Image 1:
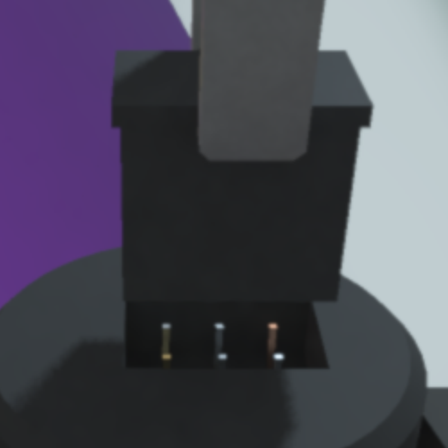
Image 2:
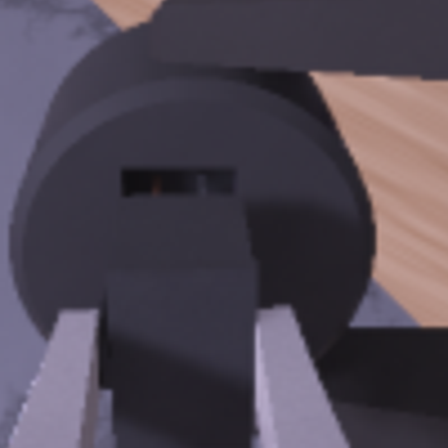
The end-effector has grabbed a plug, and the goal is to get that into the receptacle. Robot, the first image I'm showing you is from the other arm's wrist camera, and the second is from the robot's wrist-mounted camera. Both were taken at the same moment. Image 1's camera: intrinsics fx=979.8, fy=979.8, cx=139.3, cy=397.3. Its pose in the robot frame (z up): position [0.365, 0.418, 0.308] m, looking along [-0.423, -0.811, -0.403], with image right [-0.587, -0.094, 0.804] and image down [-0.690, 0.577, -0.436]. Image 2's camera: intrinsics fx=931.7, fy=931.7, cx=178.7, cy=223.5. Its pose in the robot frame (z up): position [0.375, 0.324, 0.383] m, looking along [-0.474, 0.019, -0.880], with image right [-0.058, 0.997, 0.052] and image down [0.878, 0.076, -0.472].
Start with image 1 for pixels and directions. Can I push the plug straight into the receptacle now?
Yes. It's lined up and straight, so slide it straight in.

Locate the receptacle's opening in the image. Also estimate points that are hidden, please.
[221, 329]

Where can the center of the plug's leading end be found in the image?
[225, 267]

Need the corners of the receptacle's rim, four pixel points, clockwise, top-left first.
[125, 294], [310, 294], [329, 369], [122, 368]

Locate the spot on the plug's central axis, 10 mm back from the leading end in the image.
[230, 177]

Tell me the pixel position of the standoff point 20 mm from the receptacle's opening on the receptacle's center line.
[231, 155]

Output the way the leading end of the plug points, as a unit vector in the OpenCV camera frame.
[0.00, 0.80, 0.60]

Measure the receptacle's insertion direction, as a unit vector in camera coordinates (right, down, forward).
[0.00, 0.80, 0.60]

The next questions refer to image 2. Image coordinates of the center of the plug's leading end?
[180, 272]

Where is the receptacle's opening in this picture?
[179, 244]

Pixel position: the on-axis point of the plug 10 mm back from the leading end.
[181, 315]

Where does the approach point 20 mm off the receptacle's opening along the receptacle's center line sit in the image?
[181, 326]

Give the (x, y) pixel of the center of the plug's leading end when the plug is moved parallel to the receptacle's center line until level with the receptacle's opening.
[179, 244]

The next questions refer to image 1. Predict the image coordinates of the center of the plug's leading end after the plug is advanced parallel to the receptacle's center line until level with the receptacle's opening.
[221, 329]
